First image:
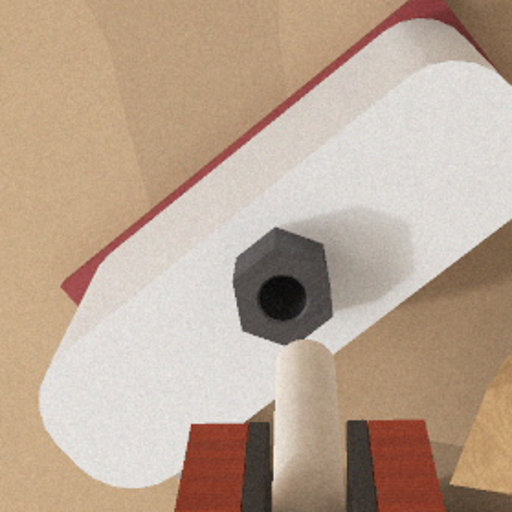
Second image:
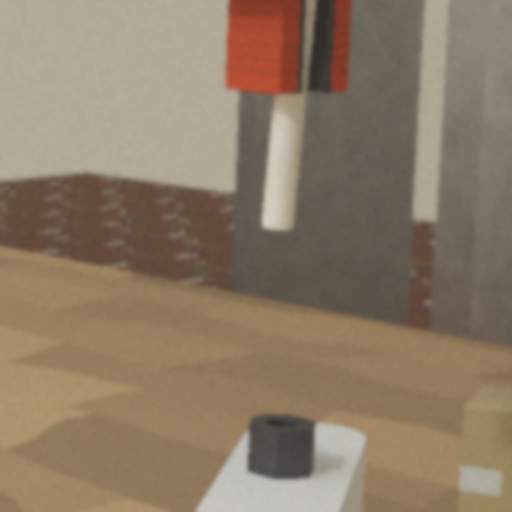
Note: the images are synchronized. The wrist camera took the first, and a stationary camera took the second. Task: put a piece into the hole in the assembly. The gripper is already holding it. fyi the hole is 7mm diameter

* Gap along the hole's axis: 42.5 mm

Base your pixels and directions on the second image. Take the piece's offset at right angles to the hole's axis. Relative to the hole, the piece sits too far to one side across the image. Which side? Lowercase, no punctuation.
left

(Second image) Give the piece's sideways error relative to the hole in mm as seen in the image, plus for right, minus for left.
-3.0 mm

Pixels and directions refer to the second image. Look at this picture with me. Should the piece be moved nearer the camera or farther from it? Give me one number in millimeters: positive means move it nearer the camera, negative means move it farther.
+7.6 mm

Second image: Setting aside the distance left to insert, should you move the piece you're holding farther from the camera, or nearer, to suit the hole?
Nearer
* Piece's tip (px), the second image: [277, 226]
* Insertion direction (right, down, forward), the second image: [-0.01, 0.99, 0.15]
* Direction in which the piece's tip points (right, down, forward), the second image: [-0.05, 0.98, 0.21]
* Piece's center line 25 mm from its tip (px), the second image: [288, 114]
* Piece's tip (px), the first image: [305, 365]
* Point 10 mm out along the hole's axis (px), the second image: [284, 378]

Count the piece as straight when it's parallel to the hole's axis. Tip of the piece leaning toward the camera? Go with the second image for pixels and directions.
No

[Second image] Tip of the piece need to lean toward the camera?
Yes
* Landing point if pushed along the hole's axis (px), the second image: [269, 412]
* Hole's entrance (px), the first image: [282, 299]
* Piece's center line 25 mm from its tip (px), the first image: [308, 491]
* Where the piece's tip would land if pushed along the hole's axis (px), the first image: [303, 249]
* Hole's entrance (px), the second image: [282, 422]
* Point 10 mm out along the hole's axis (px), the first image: [282, 324]
